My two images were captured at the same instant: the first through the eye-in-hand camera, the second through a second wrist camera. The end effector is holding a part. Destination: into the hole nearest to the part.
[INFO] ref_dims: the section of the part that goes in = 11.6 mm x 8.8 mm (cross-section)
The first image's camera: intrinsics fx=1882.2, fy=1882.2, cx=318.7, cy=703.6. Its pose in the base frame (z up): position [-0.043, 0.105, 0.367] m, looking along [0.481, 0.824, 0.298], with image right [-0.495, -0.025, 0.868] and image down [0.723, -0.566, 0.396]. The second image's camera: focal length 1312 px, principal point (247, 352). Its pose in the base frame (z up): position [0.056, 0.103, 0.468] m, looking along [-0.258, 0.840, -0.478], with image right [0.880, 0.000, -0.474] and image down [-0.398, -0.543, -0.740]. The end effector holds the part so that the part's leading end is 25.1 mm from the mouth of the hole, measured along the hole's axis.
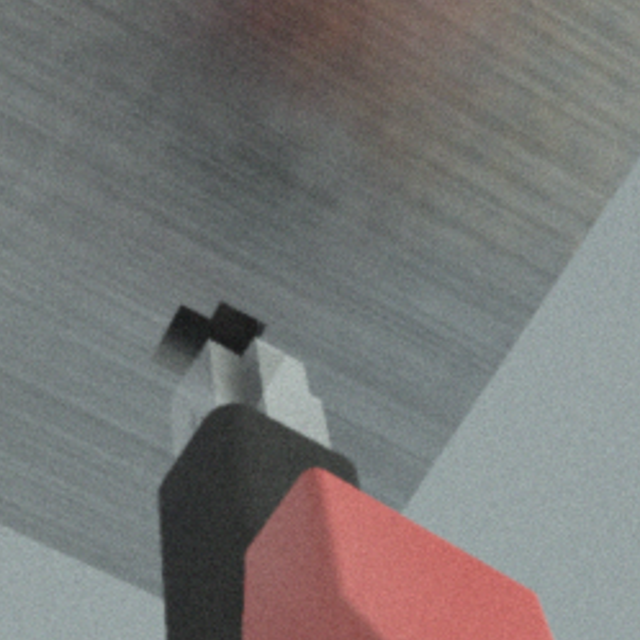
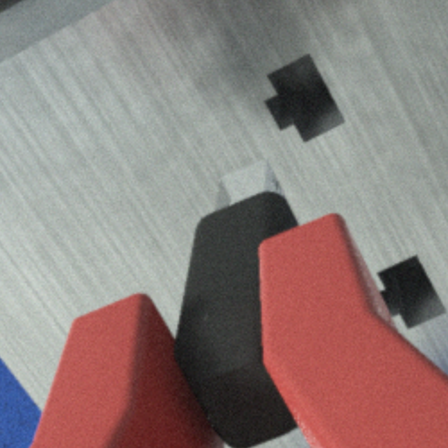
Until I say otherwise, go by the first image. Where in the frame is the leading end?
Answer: (245, 398)
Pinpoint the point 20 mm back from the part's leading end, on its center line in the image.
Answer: (262, 515)
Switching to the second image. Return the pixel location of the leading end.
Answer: (262, 205)
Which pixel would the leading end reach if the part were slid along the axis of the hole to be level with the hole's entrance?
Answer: (260, 128)
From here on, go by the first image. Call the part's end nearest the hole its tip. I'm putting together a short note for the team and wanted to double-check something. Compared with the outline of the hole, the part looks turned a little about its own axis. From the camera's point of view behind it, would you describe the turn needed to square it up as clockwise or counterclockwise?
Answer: Counterclockwise
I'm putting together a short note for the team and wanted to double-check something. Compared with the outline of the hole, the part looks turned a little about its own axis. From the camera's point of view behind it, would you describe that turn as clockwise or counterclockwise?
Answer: Clockwise
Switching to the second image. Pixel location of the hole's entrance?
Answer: (306, 99)
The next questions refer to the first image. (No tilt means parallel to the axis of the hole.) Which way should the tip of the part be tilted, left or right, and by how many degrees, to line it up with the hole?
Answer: Right, 4 degrees
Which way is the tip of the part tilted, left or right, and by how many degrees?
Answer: Left, 4 degrees
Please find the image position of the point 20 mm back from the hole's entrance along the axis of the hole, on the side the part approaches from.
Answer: (213, 448)
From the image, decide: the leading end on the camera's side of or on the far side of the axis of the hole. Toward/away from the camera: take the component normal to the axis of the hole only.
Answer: Camera's side
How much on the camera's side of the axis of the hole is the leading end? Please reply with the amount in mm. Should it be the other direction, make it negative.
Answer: 8
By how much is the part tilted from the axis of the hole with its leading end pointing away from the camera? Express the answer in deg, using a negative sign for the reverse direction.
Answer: -2
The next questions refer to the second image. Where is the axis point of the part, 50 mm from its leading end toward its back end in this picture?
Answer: (247, 399)
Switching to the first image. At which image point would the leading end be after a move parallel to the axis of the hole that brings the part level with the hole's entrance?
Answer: (247, 289)
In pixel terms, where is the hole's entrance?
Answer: (217, 358)
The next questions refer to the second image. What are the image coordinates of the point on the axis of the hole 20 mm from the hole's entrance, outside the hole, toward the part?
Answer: (312, 156)
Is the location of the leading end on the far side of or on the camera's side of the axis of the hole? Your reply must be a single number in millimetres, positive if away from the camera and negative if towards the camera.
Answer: 4
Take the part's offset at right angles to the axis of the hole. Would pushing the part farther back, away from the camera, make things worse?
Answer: Yes
